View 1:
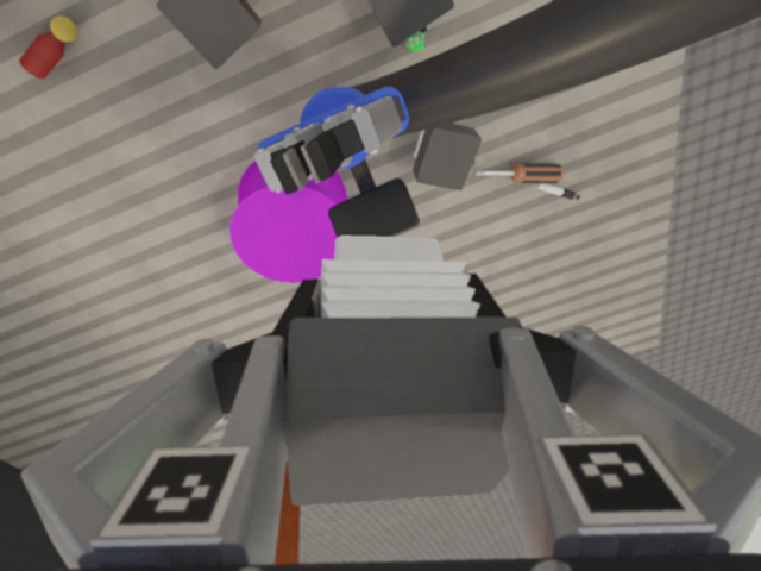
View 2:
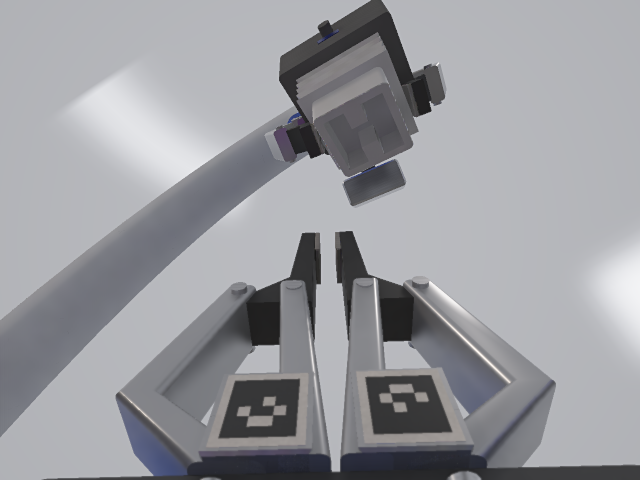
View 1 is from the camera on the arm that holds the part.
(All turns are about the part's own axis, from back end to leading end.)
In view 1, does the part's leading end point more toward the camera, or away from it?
Away
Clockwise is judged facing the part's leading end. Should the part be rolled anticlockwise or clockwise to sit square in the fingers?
Clockwise
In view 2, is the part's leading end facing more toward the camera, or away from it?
Toward
